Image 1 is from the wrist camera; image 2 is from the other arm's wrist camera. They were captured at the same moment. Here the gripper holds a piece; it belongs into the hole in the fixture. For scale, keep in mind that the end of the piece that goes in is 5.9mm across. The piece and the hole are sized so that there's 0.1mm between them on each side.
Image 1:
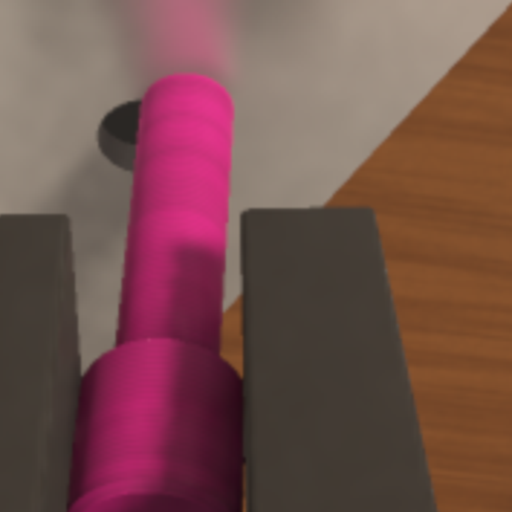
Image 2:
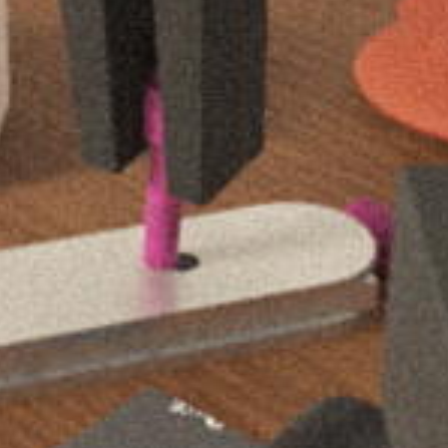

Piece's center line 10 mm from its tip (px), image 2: (164, 209)
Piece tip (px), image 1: (187, 109)

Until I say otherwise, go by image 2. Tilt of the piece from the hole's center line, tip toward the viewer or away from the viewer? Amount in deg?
Away, 1°
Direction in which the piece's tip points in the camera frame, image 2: [-0.05, 0.90, 0.44]
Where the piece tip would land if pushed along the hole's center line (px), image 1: (187, 105)
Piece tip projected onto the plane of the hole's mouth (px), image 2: (159, 262)
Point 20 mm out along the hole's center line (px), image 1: (144, 362)
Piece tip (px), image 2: (159, 261)

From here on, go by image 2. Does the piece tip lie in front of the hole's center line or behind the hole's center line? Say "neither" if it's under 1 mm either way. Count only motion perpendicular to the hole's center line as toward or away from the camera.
neither
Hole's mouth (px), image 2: (181, 261)
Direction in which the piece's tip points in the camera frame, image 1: [0.04, -0.62, 0.79]

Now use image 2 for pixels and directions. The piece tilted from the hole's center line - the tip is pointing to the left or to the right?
Left
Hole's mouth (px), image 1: (145, 136)
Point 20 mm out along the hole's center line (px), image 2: (183, 156)
